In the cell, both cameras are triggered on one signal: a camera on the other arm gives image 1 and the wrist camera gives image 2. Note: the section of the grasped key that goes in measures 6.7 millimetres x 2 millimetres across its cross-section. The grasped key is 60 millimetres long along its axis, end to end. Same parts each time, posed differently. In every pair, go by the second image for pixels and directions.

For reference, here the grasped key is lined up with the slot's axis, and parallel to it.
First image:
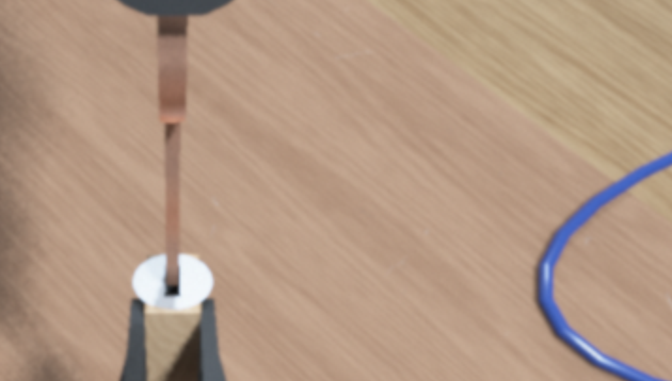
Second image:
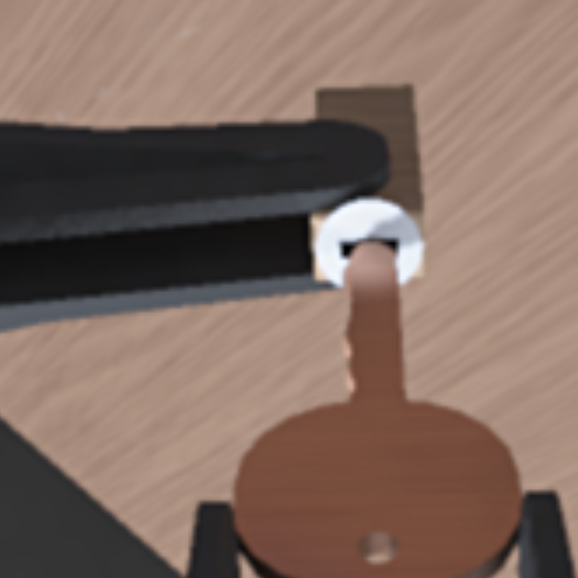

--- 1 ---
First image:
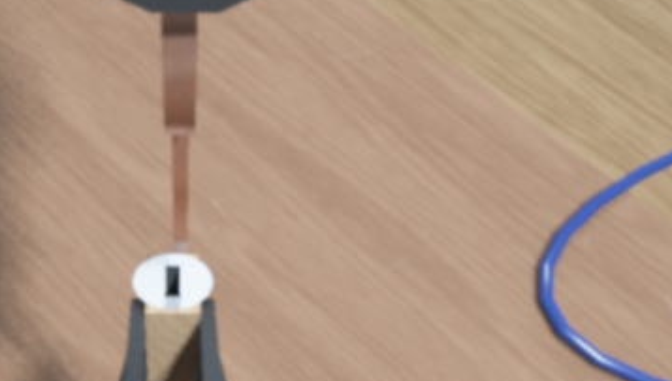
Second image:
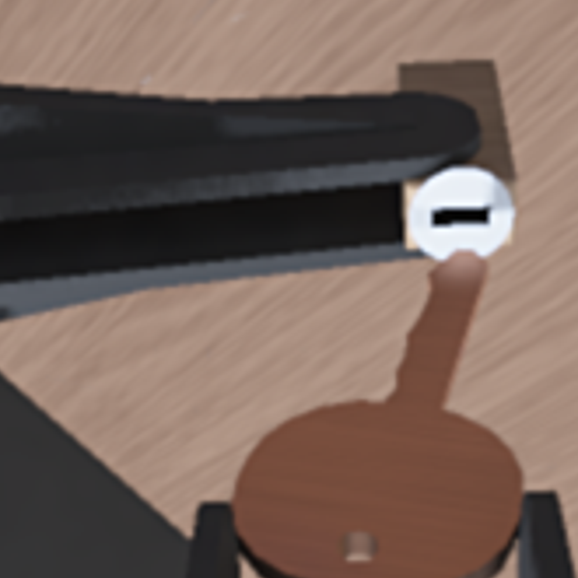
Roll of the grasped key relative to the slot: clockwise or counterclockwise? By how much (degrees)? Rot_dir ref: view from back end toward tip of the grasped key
Clockwise, 1°

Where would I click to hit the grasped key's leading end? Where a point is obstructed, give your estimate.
(465, 255)

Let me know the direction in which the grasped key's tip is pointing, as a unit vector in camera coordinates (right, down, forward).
[0.25, -0.70, 0.67]

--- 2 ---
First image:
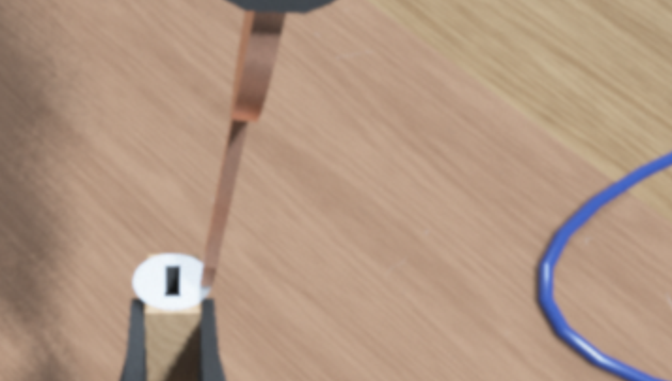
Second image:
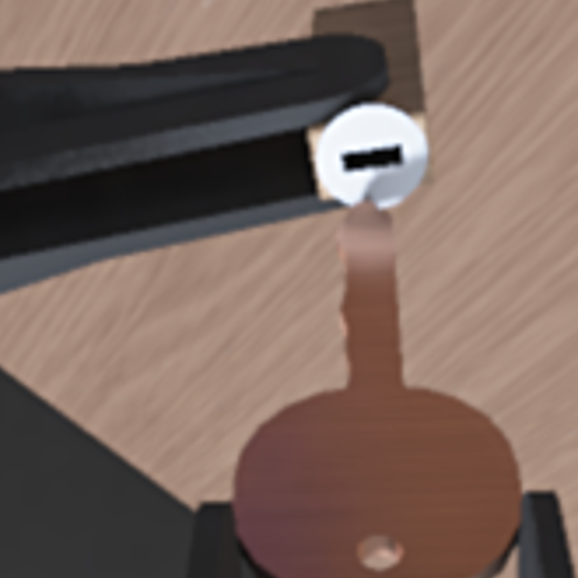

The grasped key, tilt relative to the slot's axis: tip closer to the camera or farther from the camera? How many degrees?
Closer, 6°

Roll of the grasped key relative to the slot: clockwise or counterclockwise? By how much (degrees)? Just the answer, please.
Clockwise, 7°

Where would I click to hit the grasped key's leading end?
(363, 208)

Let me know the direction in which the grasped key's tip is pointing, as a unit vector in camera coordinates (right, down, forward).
[-0.01, -0.79, 0.61]
